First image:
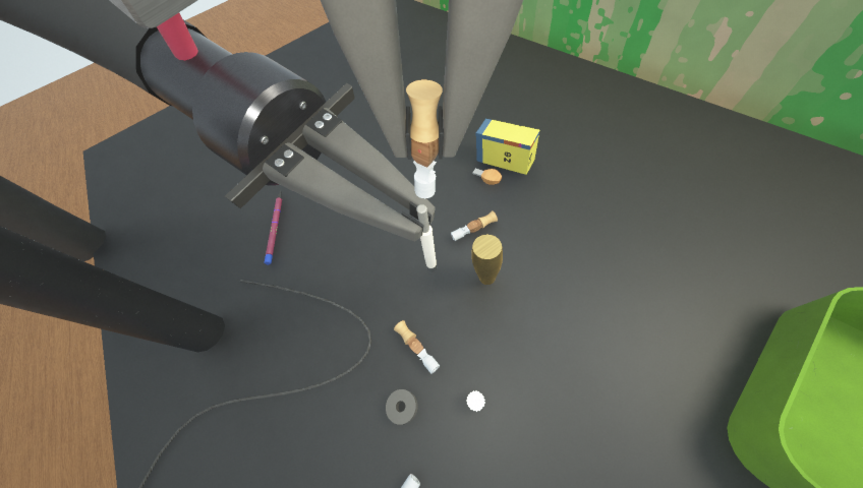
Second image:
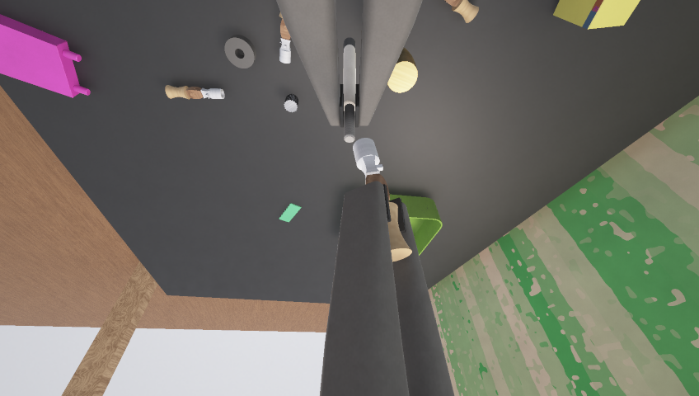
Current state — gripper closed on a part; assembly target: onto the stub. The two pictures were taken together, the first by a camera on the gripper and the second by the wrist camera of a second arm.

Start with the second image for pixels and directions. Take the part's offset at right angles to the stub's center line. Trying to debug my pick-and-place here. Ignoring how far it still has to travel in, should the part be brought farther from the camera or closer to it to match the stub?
Farther
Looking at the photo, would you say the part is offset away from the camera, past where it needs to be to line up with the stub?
No
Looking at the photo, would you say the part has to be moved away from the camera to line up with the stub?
Yes
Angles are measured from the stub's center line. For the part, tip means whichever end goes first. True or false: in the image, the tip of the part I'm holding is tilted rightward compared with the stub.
False
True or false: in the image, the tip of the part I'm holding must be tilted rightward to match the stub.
True
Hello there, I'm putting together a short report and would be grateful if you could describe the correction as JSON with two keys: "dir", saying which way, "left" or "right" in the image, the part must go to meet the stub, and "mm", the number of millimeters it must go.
{"dir": "left", "mm": 7.2}
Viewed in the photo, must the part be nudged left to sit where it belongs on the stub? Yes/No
Yes
